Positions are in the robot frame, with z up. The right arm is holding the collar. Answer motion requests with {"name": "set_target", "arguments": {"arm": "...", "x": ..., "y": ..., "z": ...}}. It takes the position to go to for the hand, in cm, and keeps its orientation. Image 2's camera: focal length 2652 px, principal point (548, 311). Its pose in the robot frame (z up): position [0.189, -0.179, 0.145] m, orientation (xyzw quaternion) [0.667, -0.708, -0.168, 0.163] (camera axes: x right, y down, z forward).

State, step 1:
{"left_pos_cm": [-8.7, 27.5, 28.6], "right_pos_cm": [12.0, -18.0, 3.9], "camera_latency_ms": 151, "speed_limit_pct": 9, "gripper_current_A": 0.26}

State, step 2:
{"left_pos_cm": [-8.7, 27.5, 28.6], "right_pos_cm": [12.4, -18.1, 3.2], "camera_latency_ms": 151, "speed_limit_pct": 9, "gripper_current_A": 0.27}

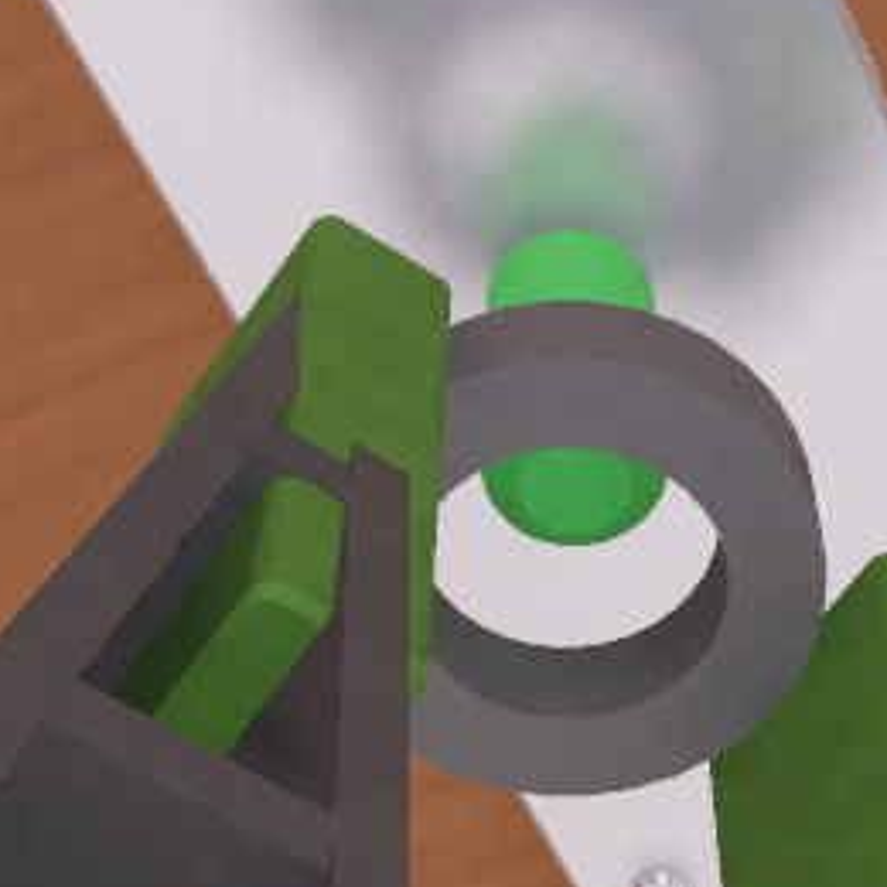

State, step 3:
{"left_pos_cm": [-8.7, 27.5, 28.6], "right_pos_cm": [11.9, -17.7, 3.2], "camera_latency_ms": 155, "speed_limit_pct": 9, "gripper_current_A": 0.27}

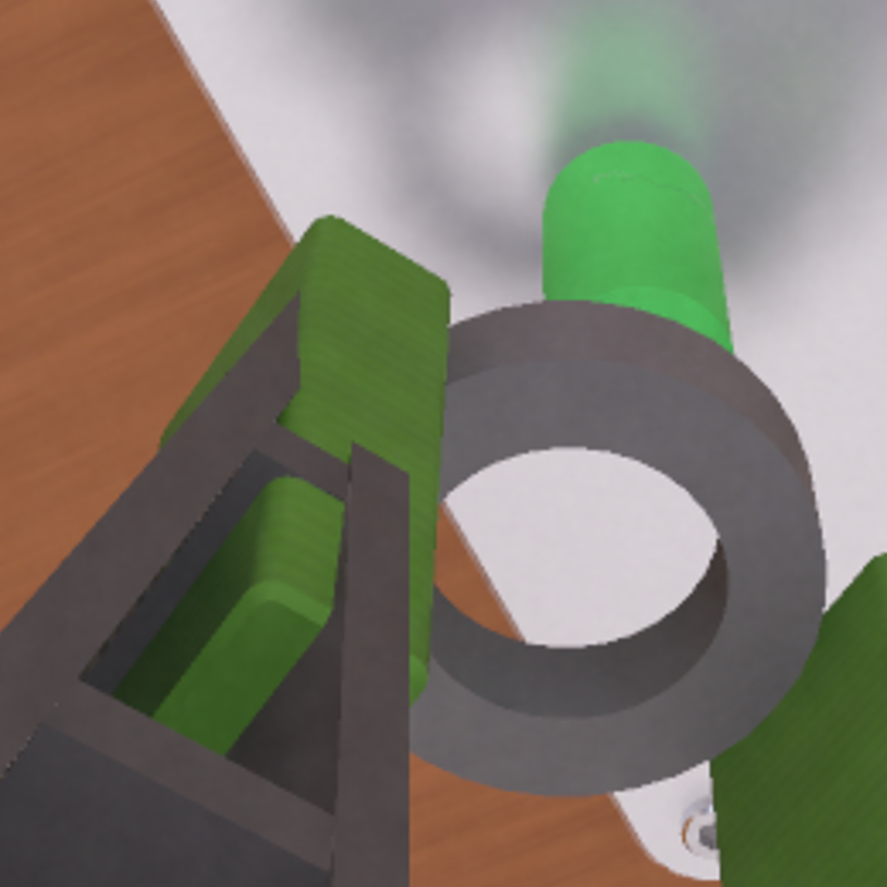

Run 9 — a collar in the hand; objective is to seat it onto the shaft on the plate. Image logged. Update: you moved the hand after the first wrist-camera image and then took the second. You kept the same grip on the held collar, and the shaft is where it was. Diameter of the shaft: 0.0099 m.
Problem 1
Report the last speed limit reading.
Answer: 9%

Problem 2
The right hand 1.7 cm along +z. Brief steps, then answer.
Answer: Now at [11.9, -17.7, 3.2]
Move by [0.0, 0.0, 1.7]
x: 11.9 + 0.0 = 11.9
y: -17.7 + 0.0 = -17.7
z: 3.2 + 1.7 = 4.9
Answer: {"name": "set_target", "arguments": {"arm": "right", "x": 11.9, "y": -17.7, "z": 4.9}}

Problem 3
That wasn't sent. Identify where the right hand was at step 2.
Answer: [12.4, -18.1, 3.2]
